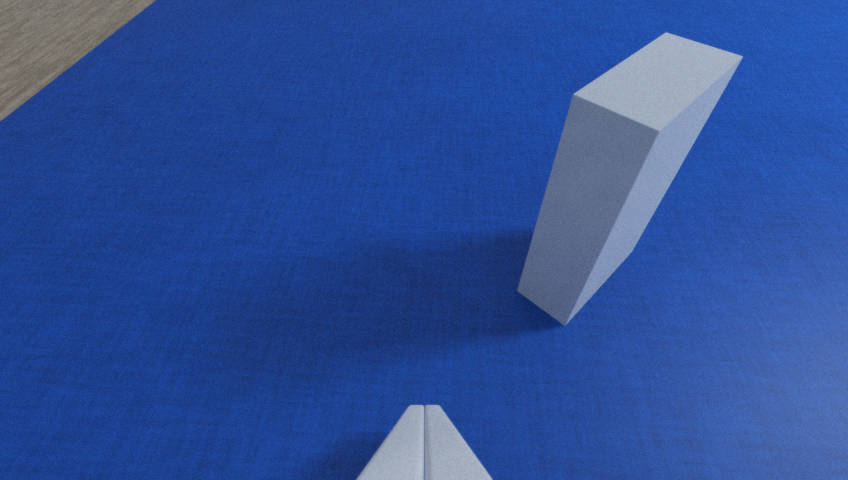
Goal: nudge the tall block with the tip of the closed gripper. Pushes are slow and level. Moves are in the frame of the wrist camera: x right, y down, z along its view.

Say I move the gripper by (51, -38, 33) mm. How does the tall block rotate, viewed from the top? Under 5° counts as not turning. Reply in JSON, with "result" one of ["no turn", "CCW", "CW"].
{"result": "no turn"}
